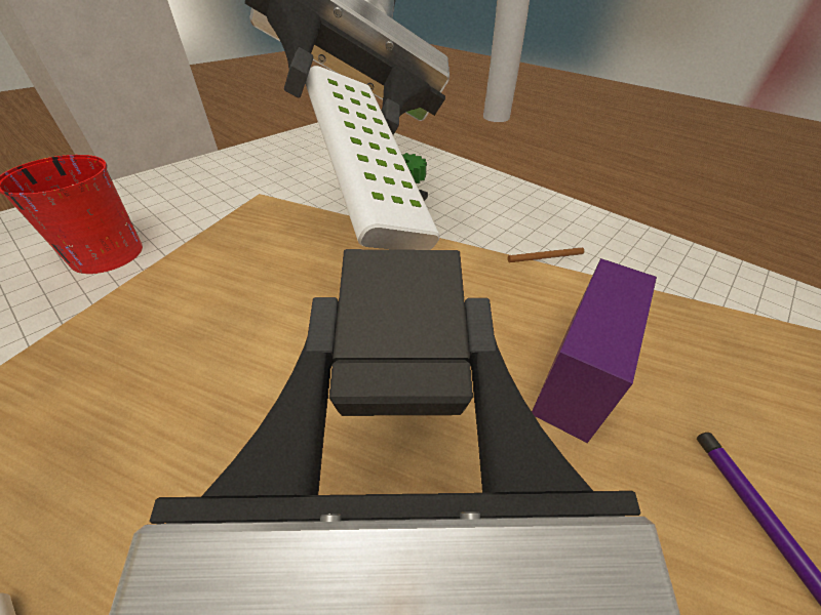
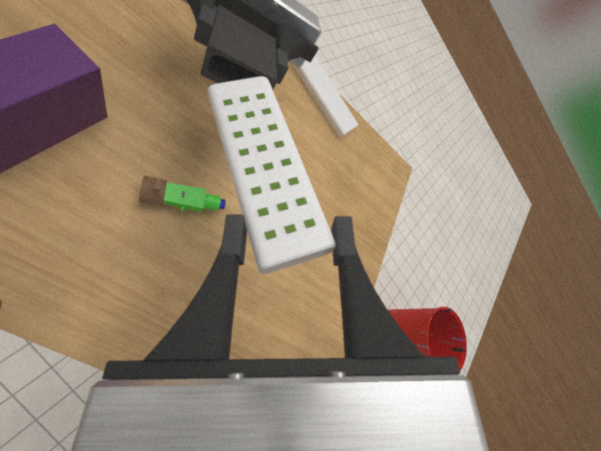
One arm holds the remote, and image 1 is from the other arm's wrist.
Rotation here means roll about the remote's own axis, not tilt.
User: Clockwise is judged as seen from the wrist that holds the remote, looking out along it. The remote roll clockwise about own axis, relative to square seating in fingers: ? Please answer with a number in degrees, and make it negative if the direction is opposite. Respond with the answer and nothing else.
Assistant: 2
